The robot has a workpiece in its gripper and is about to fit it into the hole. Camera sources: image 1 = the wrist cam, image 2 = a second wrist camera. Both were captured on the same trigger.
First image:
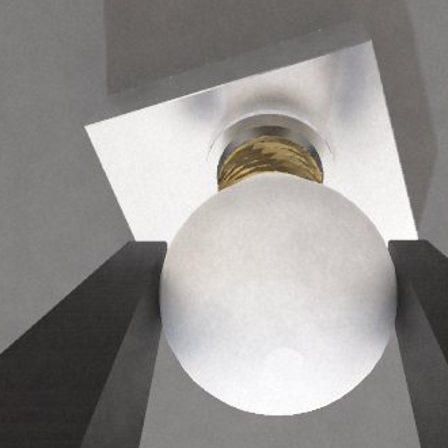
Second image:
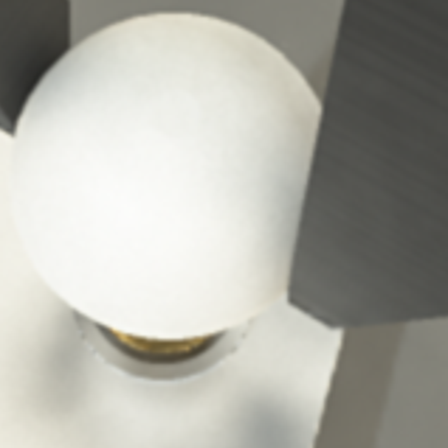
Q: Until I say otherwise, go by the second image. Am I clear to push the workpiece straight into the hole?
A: Yes. It's lined up and straight, so push it straight in.

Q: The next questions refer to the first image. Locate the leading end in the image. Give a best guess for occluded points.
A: [270, 183]

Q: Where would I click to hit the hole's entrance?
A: [270, 177]

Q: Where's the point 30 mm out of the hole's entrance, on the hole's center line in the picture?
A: [269, 229]

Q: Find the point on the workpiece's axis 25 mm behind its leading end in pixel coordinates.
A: [273, 227]

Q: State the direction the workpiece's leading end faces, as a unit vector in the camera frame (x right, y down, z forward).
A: [-0.05, -0.45, 0.89]

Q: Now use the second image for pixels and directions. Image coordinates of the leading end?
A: [162, 284]

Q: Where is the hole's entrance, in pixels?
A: [162, 291]

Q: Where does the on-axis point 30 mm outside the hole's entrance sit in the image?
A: [160, 240]

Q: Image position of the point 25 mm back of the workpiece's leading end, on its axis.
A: [165, 242]

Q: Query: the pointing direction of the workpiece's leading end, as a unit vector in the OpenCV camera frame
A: [0.07, 0.25, 0.96]

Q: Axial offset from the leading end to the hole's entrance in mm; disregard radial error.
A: 4.5 mm

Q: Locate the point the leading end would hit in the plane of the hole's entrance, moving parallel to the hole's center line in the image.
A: [162, 291]

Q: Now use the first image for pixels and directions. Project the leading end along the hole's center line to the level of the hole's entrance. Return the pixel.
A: [270, 177]
